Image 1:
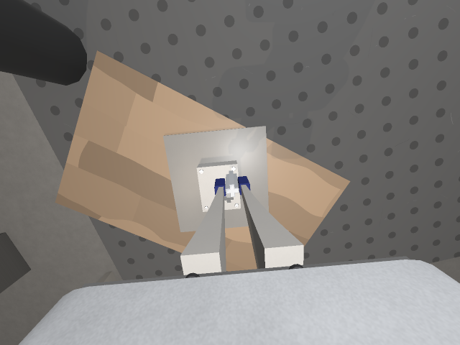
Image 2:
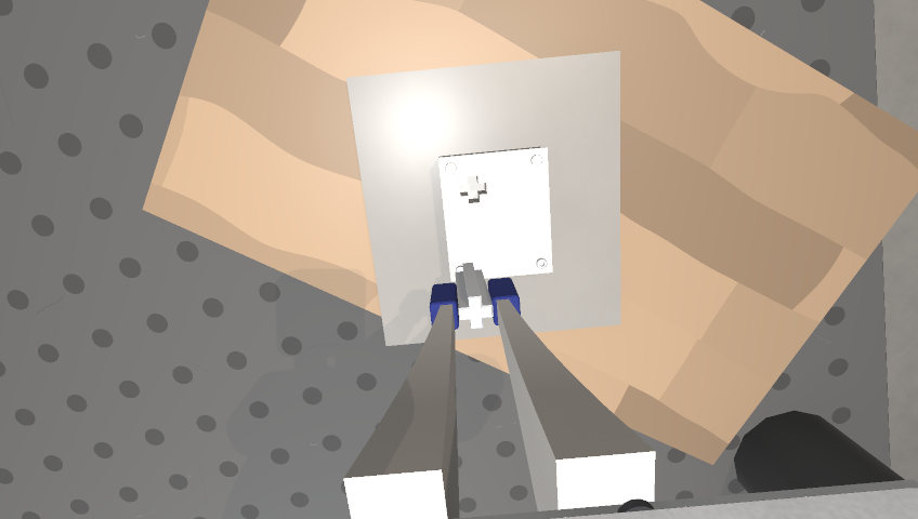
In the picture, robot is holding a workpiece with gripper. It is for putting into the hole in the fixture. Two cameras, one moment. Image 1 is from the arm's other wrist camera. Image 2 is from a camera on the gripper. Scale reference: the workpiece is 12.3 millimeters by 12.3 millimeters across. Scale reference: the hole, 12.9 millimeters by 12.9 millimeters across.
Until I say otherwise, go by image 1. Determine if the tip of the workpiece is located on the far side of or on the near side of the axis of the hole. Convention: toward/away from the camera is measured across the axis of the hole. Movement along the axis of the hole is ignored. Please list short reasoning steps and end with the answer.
Tip at (231, 175), hole at (228, 198)
Gap along the axis ≈ 19.3 mm
Pushed straight in, it lands at (230, 171)
Its miss has a component of 26.9 px to the near side
Scale that way ≈ 0.72 px/mm
Offset = 26.9 / 0.72 = 37.4 mm
=> Near side

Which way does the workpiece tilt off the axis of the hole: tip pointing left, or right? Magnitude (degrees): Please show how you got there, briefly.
Tip at (231, 175)
30 mm back along its center line: (231, 184)
If it were straight, that would be at (232, 184)
The difference has a component of 0.8 px left
At about 0.99 px/mm, that's 0.8 / 0.99 = 0.8 mm
Its rear end leans asin(0.8 / 30) = 2° that way, so its tip points right
=> Right, 2°
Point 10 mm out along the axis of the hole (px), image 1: (228, 201)
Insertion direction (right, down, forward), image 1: [-0.01, -0.26, 0.97]
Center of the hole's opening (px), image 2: (473, 189)
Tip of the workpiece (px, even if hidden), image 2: (468, 275)
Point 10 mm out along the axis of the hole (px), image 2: (474, 191)
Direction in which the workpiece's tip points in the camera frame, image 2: [-0.04, -0.25, 0.97]
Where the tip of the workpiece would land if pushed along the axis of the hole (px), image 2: (467, 264)
